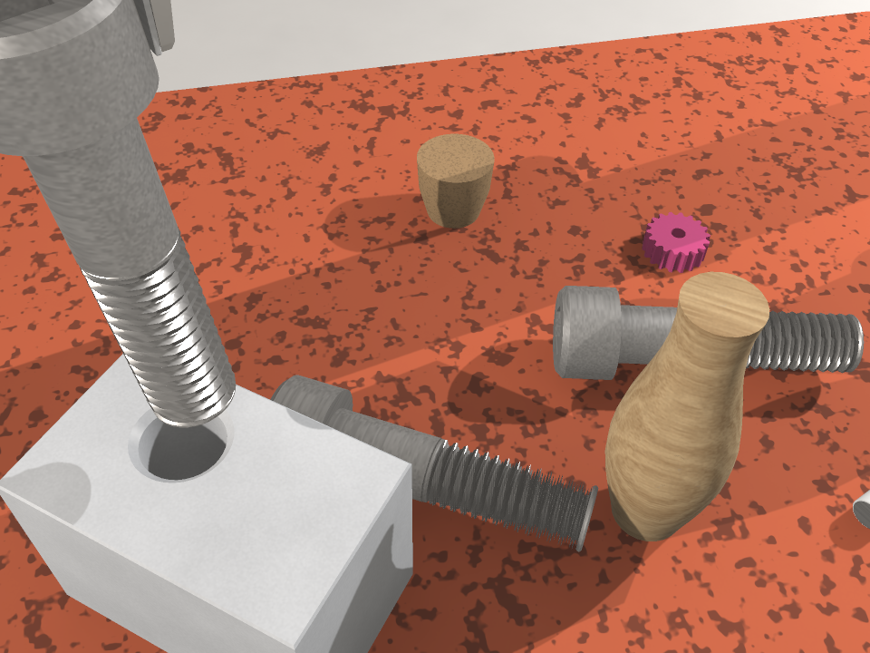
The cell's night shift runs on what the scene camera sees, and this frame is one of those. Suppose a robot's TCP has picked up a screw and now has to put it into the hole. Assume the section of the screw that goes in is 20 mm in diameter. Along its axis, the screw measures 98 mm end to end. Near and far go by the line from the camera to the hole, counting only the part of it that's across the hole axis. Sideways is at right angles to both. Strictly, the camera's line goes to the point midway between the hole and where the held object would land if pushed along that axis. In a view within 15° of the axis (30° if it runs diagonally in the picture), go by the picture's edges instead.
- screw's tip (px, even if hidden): (194, 394)
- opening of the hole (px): (181, 437)
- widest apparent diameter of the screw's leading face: 82 px
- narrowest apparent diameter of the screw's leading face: 60 px
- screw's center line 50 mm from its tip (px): (122, 231)
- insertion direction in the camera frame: [-0.01, 0.66, 0.75]
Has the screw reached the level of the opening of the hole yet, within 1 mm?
no
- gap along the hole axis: 19 mm
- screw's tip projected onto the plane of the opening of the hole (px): (208, 441)
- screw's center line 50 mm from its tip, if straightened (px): (144, 231)
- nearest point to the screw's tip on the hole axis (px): (164, 390)
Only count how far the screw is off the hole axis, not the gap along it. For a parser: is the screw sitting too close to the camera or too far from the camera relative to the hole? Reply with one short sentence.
It is too close to the camera.
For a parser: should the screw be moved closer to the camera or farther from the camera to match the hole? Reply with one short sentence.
It should be moved farther from the camera.
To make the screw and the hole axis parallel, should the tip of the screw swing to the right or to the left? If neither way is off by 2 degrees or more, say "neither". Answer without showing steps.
left
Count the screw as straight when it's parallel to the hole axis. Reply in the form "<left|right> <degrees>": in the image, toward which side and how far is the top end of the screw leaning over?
left 4
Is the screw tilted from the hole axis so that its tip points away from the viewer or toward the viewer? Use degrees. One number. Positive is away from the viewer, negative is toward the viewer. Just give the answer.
-2
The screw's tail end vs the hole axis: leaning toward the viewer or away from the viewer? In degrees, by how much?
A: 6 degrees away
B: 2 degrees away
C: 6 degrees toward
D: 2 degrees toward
B
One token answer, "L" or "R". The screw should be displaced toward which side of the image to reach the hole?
L
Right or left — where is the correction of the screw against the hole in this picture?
Left
